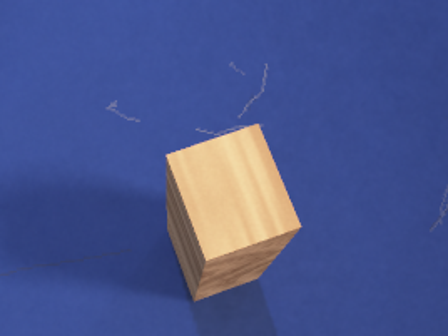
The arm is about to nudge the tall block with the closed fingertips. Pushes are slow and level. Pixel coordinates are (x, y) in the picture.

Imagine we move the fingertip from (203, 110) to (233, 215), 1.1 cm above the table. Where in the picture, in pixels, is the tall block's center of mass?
(220, 228)

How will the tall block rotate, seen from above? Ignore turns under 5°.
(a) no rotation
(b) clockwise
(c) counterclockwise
b
